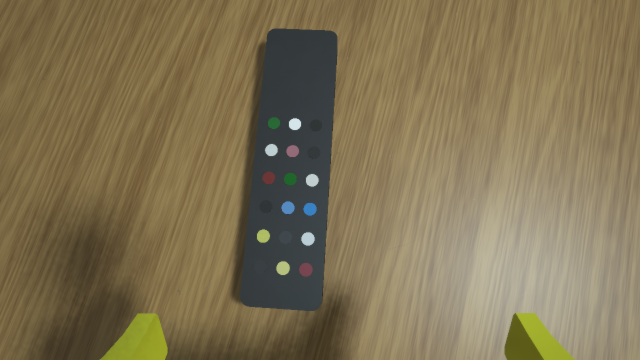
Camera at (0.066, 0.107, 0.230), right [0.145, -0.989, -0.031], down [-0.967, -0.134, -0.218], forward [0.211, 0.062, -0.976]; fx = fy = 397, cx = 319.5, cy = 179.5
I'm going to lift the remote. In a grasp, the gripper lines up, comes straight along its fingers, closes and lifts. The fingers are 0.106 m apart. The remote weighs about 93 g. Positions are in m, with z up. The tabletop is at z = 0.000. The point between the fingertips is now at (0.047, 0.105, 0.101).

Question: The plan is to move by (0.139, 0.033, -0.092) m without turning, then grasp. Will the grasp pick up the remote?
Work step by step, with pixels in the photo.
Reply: Open fingertips: (224, 62) and (397, 59)
Their height above the table: 0.009 m
Way in: clear.
The fingers overlap it by 0.017 m from their tips.
Width at the pads: 0.045 m
Once gripped, the pads press on it about 5° from head-on.
Weight: about 93 g
Center of mass: (293, 162)
The pads can hold that.
Answer: Yes

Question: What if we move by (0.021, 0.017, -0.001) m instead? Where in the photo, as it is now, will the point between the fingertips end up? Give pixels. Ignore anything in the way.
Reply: (291, 254)

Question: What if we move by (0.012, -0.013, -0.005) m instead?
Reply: (377, 297)

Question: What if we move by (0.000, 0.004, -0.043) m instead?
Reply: (322, 313)

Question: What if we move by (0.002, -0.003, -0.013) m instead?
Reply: (343, 320)

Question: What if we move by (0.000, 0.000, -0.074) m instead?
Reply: (333, 308)

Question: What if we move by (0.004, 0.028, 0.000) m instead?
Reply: (246, 302)

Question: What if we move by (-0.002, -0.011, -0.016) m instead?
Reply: (363, 335)
